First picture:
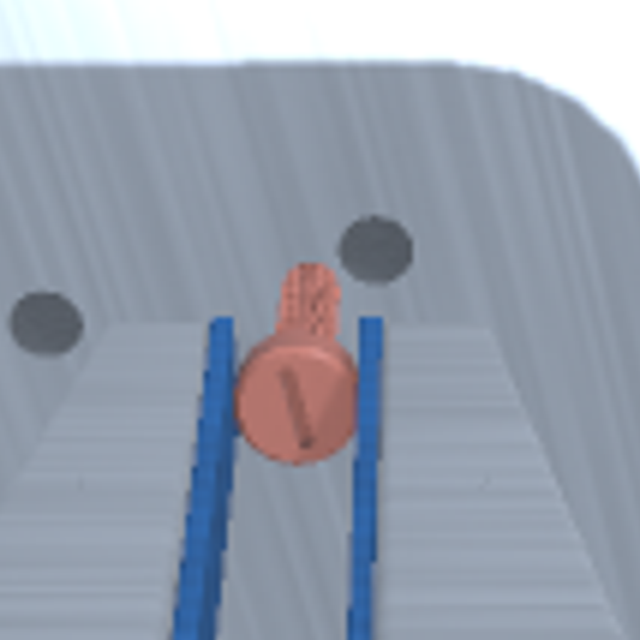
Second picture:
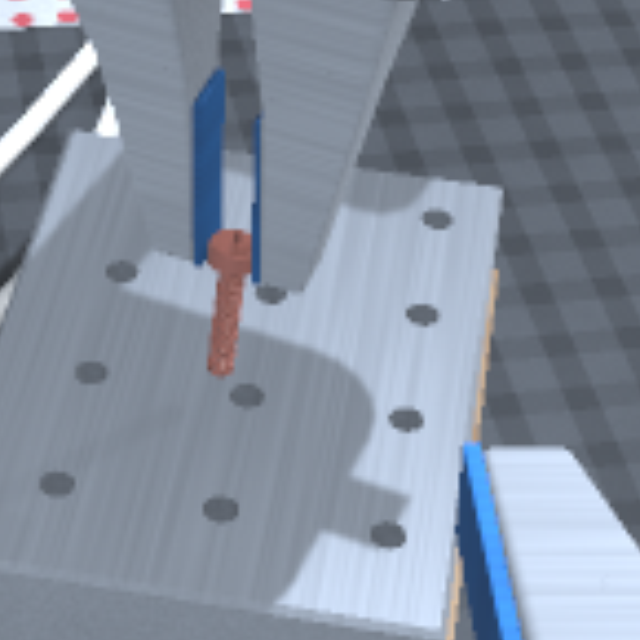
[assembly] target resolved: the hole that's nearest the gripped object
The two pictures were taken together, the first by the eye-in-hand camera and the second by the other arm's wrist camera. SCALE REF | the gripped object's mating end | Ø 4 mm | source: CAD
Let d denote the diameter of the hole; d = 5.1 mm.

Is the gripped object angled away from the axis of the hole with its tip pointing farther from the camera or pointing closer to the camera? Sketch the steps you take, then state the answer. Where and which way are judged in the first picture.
Tip at (311, 289)
20 mm back along its center line: (298, 395)
If it were straight, that would be at (298, 435)
The difference has a component of 38.6 px closer to the camera
At about 14.6 px/mm, that's 38.6 / 14.6 = 2.6 mm
Its rear end leans asin(2.6 / 20) = 7° that way, so its tip points farther from the camera
So: farther
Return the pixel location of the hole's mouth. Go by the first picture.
(375, 250)
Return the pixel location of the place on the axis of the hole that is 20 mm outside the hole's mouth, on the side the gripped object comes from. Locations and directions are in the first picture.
(370, 389)
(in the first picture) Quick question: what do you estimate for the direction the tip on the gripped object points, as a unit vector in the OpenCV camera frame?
[0.02, -0.35, 0.94]
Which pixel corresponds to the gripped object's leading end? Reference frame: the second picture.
(219, 369)
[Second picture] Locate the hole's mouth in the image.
(247, 395)
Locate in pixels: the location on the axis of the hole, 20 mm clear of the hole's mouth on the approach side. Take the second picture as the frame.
(255, 293)
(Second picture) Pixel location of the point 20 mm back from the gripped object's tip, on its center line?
(234, 255)
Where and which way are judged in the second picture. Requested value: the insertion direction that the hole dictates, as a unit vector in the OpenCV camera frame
[-0.02, 0.69, 0.72]
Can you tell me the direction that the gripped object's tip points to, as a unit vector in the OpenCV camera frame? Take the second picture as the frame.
[-0.08, 0.77, 0.63]
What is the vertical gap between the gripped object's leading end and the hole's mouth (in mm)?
4.3 mm
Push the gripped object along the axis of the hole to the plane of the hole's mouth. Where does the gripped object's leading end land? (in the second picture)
(218, 390)
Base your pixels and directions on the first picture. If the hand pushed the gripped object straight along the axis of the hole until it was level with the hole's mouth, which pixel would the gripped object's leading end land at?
(313, 261)
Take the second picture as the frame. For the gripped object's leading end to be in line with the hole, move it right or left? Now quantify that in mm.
right, 4.3 mm
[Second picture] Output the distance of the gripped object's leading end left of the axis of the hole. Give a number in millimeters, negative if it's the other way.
4.3
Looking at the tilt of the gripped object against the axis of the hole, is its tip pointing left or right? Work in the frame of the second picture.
left
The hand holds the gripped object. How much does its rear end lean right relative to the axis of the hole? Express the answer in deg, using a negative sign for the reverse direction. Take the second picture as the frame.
3
